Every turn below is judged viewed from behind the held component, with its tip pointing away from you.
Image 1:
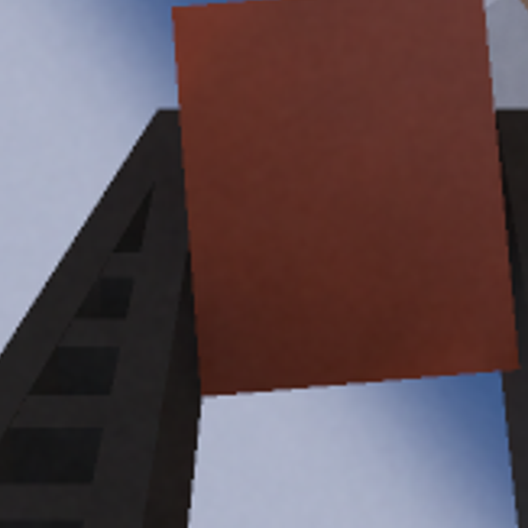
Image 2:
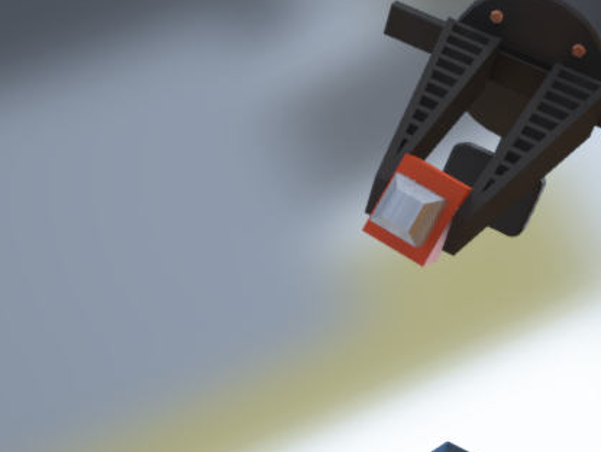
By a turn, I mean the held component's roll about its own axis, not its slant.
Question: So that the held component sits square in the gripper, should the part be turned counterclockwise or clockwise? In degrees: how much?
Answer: clockwise, 5.0 degrees
